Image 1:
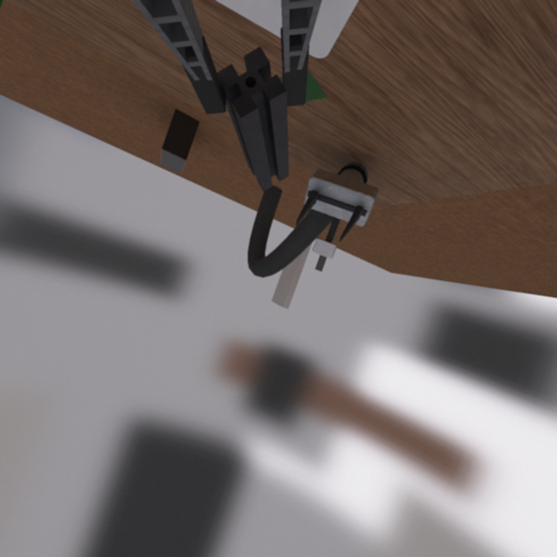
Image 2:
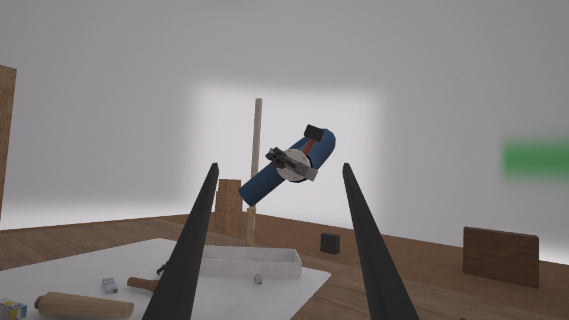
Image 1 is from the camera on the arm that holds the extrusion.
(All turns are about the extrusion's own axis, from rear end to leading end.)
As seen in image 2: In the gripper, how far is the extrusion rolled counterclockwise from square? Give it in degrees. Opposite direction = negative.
-26
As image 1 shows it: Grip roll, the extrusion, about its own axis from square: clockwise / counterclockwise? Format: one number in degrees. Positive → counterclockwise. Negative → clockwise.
26
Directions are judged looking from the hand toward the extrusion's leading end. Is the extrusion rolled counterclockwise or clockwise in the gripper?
Counterclockwise
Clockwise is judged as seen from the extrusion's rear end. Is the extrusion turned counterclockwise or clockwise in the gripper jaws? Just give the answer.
Counterclockwise
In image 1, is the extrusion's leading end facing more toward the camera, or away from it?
Away
